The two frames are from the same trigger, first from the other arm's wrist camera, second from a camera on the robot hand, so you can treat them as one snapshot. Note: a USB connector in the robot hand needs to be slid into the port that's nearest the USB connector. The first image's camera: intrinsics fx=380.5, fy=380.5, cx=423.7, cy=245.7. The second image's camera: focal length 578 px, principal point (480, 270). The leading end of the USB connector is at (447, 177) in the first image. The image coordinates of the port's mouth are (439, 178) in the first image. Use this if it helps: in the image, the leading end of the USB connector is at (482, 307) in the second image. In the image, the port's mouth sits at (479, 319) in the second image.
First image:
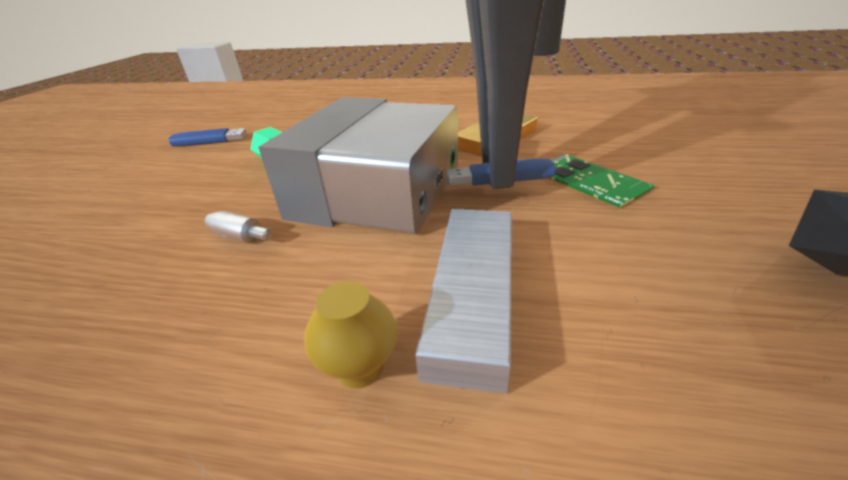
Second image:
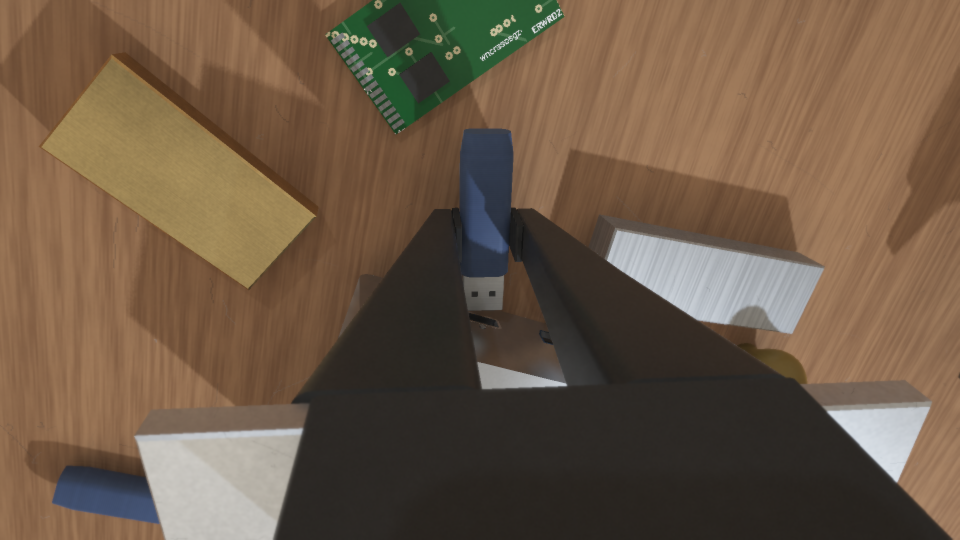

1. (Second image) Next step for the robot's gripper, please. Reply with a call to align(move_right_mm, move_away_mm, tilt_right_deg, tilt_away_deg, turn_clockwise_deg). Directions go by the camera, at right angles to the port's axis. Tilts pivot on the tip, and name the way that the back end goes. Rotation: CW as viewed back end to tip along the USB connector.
align(0.5, 0.8, 19, 9, -5)
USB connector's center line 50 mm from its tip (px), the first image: (544, 168)
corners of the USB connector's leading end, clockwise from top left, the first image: (446, 169), (448, 177), (448, 185), (447, 177)
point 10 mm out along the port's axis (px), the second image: (491, 290)
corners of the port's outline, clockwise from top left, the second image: (458, 309), (495, 320), (499, 328), (461, 317)
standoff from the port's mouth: 4.3 mm
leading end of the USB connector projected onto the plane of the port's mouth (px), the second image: (477, 319)
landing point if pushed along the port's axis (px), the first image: (439, 176)
